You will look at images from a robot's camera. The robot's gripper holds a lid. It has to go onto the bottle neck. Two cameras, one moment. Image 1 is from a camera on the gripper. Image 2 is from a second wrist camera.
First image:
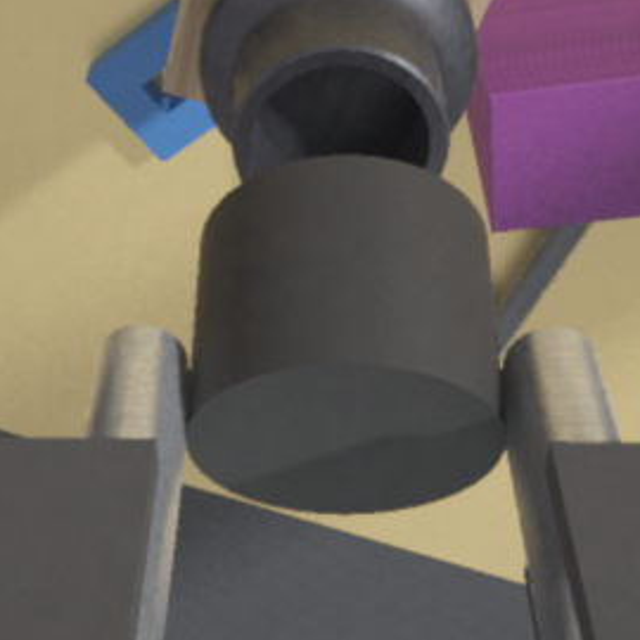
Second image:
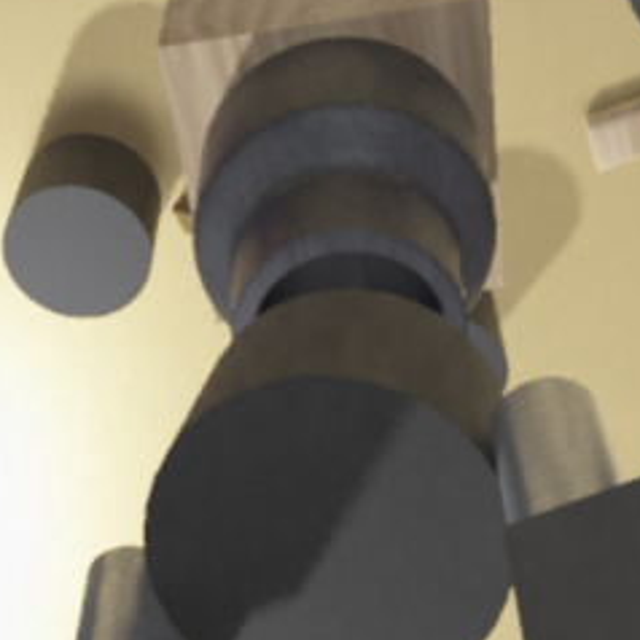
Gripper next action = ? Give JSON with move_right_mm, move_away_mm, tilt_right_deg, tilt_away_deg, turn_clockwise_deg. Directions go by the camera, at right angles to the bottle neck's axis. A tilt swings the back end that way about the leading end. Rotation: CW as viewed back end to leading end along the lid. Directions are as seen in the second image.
{"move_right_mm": 0.3, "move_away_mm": 1.2, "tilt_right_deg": 6, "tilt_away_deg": 16, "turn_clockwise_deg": 0}
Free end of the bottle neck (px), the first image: [340, 148]
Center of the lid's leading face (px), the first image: [342, 251]
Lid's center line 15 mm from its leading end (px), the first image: [343, 361]
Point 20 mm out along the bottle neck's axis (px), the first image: [344, 237]
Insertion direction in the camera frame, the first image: [0.03, -0.65, 0.76]
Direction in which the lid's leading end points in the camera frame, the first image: [0.03, -0.84, 0.54]
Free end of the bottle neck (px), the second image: [348, 337]
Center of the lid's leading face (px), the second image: [351, 439]
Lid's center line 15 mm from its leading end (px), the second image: [337, 500]
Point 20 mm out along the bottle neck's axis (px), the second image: [354, 441]
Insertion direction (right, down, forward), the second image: [0.03, -0.65, 0.76]
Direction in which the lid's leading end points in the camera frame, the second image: [0.16, -0.43, 0.89]
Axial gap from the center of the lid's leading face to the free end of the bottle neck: 21 mm
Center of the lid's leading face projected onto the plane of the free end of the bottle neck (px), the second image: [345, 329]
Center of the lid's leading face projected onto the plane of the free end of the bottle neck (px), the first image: [338, 156]
